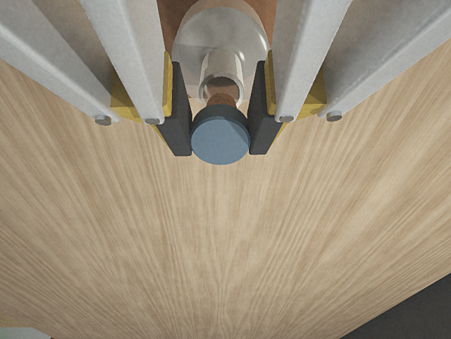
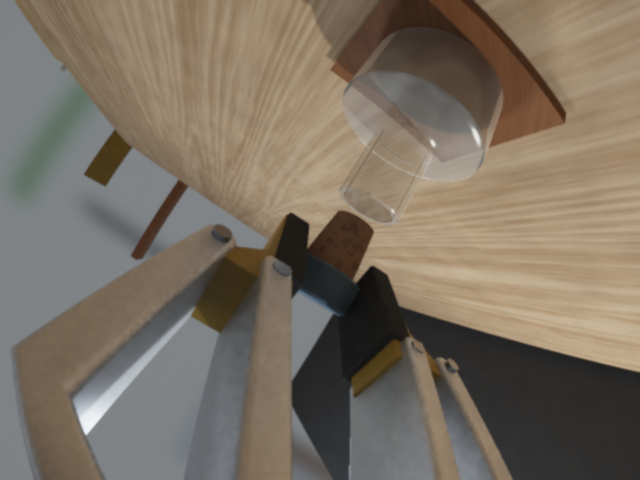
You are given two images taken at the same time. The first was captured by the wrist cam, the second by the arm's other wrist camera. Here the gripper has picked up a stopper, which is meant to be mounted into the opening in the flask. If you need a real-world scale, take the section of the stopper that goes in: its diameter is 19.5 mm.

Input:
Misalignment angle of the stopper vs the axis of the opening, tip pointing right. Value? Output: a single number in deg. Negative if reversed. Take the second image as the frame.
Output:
1

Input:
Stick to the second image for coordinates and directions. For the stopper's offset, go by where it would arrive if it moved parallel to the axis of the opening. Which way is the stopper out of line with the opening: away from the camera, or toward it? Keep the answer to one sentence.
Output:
It is out of line away from the camera.

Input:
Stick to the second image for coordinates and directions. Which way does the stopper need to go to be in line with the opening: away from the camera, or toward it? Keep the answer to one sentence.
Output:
It needs to go toward the camera.

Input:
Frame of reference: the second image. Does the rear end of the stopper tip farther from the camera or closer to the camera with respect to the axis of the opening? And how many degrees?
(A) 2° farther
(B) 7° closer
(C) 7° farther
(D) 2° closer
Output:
D

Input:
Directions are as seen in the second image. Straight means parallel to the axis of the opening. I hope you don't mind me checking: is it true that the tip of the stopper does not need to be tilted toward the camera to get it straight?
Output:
No

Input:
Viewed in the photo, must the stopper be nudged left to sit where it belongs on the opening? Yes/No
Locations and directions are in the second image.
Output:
No
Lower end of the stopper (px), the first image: [221, 106]
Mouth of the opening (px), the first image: [221, 94]
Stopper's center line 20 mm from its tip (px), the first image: [220, 128]
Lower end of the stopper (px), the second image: [355, 222]
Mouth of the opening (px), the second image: [367, 207]
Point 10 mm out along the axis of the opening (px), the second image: [354, 230]
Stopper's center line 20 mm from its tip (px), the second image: [327, 268]
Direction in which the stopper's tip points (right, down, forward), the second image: [0.52, -0.83, 0.22]
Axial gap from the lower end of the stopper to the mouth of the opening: 6.6 mm
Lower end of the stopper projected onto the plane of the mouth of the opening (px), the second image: [363, 208]
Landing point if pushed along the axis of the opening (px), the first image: [221, 100]
